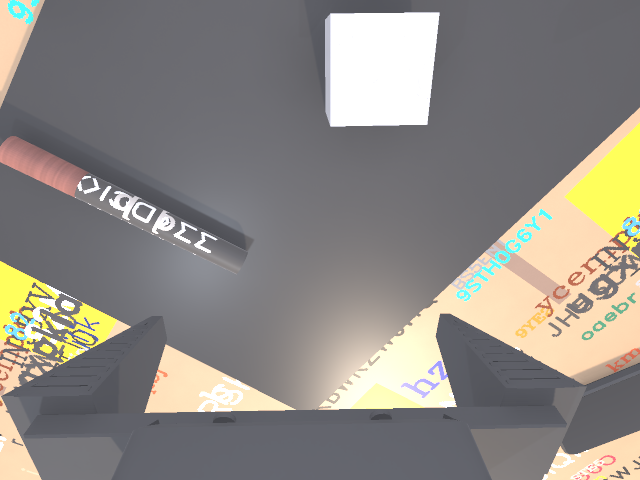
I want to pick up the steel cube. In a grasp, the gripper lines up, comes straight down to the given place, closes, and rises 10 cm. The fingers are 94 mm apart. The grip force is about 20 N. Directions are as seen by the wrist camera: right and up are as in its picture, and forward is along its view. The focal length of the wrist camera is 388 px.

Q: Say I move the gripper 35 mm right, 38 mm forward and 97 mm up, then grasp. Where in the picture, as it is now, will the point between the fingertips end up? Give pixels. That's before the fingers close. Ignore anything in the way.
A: [386, 86]

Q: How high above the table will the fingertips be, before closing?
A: 42 mm

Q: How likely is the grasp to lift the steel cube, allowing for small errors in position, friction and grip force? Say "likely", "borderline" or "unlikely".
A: borderline
